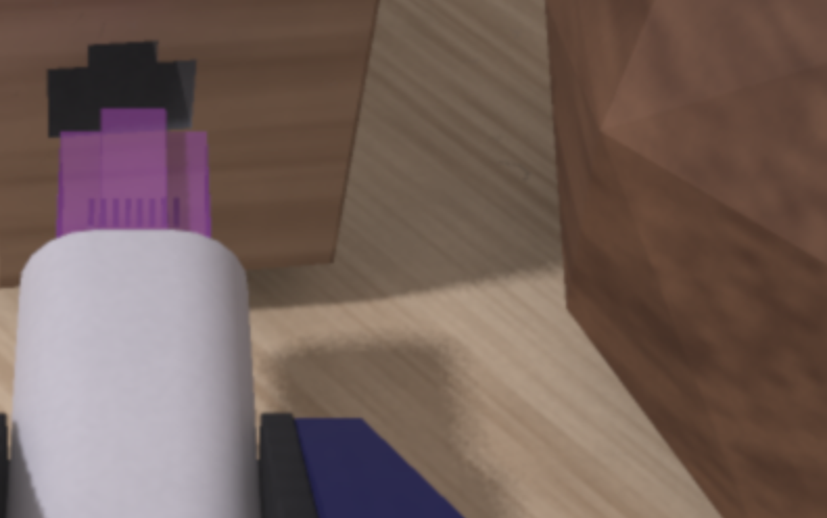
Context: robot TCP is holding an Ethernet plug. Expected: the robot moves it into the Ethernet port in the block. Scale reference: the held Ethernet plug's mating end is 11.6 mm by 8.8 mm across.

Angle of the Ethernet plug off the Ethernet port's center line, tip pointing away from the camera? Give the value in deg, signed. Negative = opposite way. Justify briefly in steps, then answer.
If it were straight, the Ethernet plug would be seen about 43° from end-on
It's seen about 39° from end-on
Its back end leans 43 - 39 = 4° closer to the camera, so its tip points farther from the camera
Answer: 4
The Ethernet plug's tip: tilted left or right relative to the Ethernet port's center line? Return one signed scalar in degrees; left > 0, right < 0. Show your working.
Tip at (133, 162)
30 mm back along its center line: (133, 436)
If it were straight, that would be at (190, 452)
The difference has a component of 52.1 px left
At about 14.2 px/mm, that's 52.1 / 14.2 = 3.7 mm
Its back end leans asin(3.7 / 30) = 7° that way, so its tip points right
Answer: -7
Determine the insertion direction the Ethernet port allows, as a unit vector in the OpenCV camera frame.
[-0.13, -0.80, 0.58]
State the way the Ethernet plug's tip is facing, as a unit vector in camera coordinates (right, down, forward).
[0.00, -0.77, 0.64]
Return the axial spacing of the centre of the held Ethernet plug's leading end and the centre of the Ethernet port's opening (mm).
7.7 mm
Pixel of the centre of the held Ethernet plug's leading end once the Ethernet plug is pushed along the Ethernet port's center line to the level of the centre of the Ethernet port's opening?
(121, 99)
